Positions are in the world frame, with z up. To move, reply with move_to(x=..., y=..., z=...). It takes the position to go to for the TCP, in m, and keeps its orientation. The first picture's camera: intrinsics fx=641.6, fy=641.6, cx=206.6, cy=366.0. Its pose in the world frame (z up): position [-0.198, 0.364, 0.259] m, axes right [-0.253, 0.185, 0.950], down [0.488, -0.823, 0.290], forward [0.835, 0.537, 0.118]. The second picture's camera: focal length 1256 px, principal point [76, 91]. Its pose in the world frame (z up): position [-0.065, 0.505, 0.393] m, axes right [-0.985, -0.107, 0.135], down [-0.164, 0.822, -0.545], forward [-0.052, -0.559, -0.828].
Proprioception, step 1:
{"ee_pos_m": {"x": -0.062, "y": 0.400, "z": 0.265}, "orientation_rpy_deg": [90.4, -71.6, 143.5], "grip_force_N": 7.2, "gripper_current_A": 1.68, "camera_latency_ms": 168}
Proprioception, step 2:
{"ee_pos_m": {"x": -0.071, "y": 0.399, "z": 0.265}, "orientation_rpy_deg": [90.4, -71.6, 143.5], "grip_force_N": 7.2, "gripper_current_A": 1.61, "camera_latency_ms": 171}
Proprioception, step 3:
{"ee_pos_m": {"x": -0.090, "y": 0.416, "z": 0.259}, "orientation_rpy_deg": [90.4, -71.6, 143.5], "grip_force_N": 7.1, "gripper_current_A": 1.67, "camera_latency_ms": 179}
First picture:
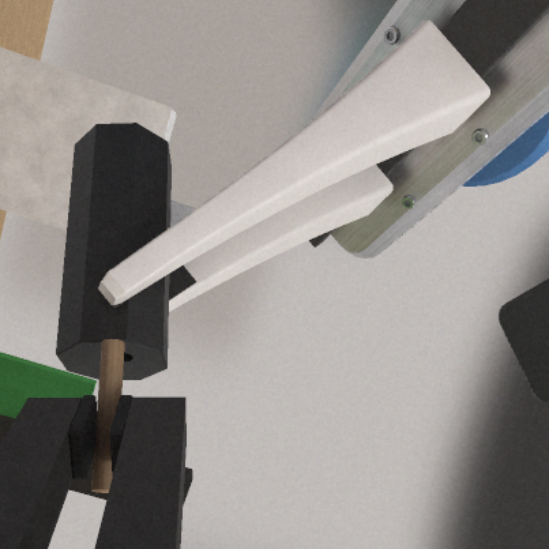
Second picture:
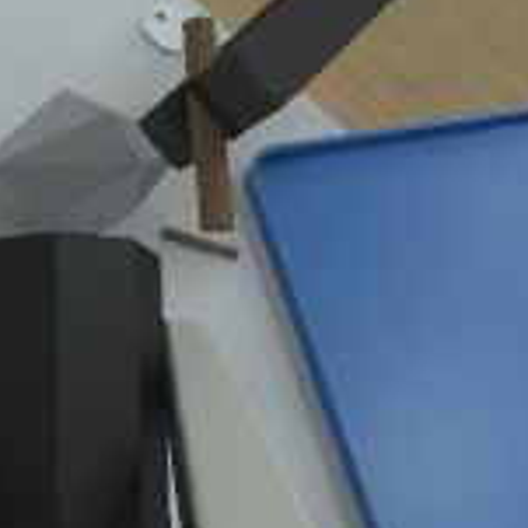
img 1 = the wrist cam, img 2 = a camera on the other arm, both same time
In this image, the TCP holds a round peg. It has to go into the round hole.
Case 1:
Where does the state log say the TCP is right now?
{"x": -0.090, "y": 0.416, "z": 0.259}
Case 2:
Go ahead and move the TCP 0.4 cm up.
move_to(x=-0.090, y=0.416, z=0.263)
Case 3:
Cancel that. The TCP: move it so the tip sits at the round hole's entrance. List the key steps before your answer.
Now at {"x": -0.090, "y": 0.416, "z": 0.259}
Move by {"x": 0.016, "y": 0.007, "z": 0.002}
x: -0.090 + 0.016 = -0.074
y: 0.416 + 0.007 = 0.423
z: 0.259 + 0.002 = 0.261
So: move_to(x=-0.074, y=0.423, z=0.261)
